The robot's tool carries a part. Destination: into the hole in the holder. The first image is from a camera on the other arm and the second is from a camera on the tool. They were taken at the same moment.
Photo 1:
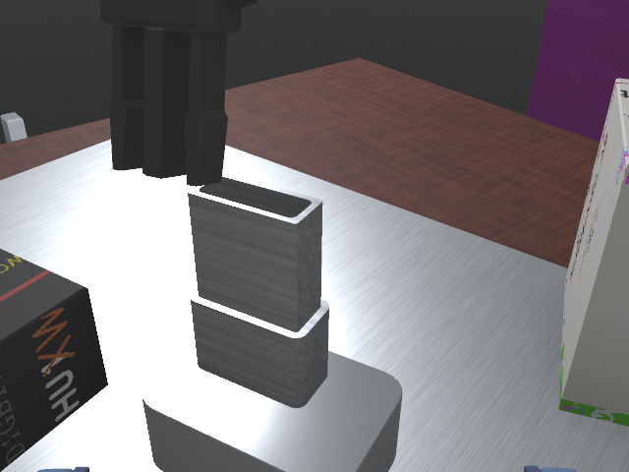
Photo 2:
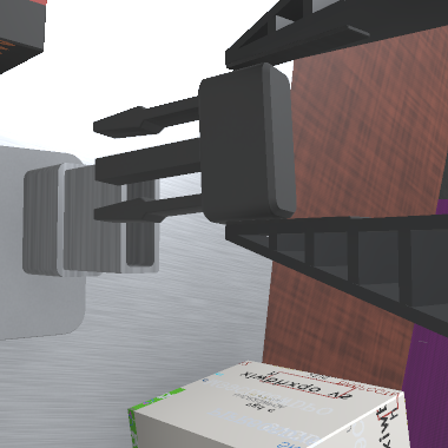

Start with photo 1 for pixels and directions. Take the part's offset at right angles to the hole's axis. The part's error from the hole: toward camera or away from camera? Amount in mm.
Toward camera, 8.1 mm.
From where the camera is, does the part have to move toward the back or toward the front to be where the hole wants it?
back
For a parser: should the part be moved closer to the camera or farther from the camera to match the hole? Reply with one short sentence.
It should be moved farther from the camera.
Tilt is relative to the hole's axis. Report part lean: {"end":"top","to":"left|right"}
{"end":"top","to":"right"}
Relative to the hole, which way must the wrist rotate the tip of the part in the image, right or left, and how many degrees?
Right, 7 degrees
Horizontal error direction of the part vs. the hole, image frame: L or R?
L
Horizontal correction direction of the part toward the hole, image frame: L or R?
R
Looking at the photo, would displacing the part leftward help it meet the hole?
No
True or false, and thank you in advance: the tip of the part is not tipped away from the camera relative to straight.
True
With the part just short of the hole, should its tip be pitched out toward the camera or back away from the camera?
Back away from the camera
